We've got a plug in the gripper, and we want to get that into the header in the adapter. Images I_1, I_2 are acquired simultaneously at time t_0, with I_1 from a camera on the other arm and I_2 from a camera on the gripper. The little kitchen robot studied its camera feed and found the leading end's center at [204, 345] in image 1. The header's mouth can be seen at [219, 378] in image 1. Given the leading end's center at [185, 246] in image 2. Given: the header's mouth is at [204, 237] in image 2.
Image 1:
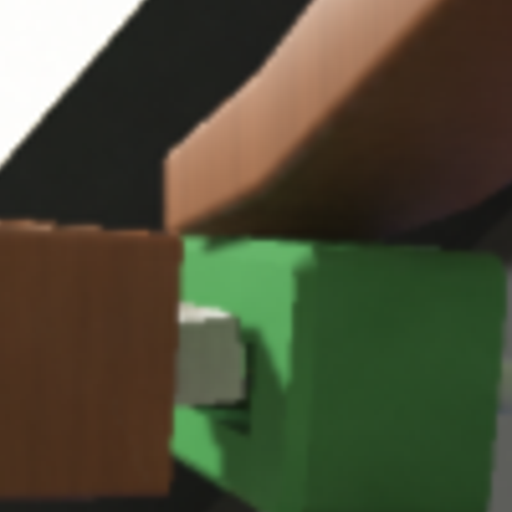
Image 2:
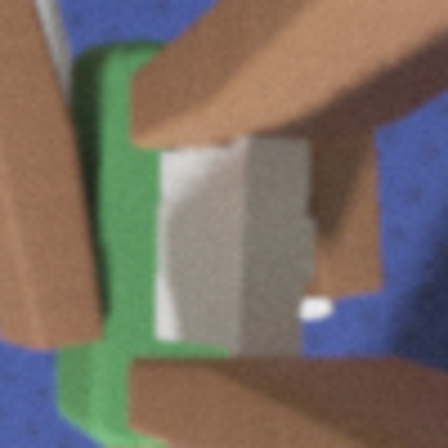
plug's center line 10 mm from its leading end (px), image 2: [230, 247]
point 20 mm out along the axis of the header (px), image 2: [276, 255]

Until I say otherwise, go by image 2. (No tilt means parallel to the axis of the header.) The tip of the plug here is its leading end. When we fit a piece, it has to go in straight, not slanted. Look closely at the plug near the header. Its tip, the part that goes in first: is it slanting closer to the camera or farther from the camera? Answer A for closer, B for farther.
A

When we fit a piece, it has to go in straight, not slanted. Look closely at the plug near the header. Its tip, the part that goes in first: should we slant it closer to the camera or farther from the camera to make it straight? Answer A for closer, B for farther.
B
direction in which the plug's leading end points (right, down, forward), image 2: [-0.41, -0.08, 0.91]

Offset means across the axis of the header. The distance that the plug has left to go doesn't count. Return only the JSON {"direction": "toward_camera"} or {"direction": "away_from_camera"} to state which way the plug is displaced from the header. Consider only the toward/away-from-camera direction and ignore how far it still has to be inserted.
{"direction": "toward_camera"}
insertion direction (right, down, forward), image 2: [-0.28, -0.16, 0.95]
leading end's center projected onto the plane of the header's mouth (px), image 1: [218, 346]

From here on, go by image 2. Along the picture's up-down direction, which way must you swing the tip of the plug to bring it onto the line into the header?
Upward

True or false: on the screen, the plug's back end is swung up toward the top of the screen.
True
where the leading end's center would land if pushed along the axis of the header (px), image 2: [181, 245]
